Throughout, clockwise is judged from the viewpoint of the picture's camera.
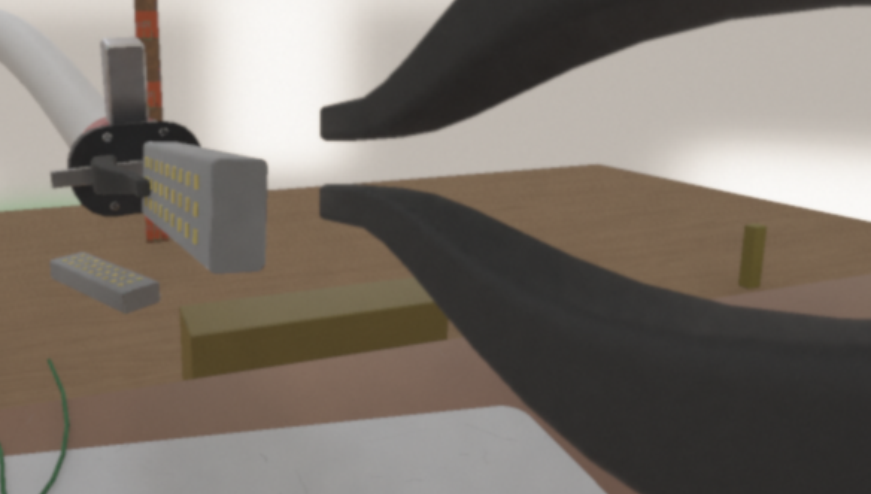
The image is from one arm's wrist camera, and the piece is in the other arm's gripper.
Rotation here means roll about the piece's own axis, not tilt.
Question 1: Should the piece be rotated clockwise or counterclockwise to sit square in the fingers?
Counterclockwise
